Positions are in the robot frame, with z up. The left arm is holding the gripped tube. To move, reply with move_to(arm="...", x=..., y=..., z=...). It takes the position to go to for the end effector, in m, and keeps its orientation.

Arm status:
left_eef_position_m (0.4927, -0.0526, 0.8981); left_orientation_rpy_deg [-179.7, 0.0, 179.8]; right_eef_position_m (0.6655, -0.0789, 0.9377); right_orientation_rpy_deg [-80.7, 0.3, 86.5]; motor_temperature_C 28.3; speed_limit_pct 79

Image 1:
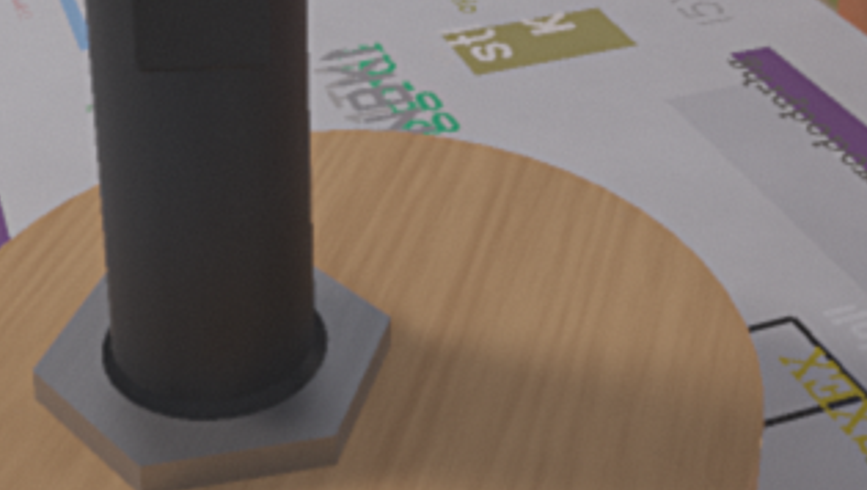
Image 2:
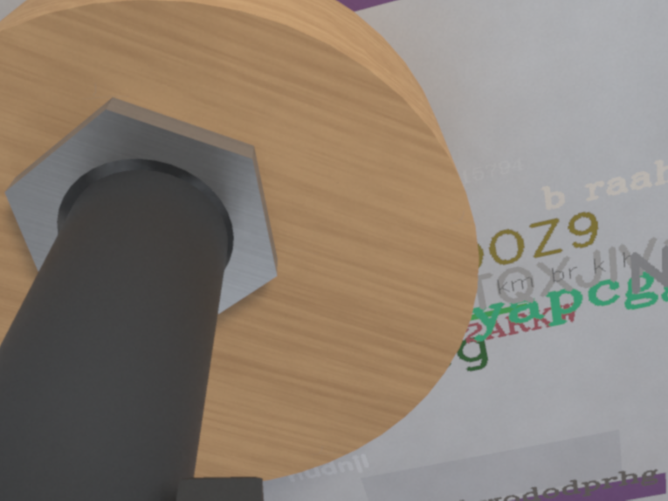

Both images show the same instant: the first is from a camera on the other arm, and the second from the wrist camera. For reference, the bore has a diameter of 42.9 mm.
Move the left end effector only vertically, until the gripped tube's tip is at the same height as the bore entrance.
move_to(arm="left", x=0.4927, y=-0.0526, z=0.8964)

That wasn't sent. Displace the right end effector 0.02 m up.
move_to(arm="right", x=0.6655, y=-0.0789, z=0.9577)
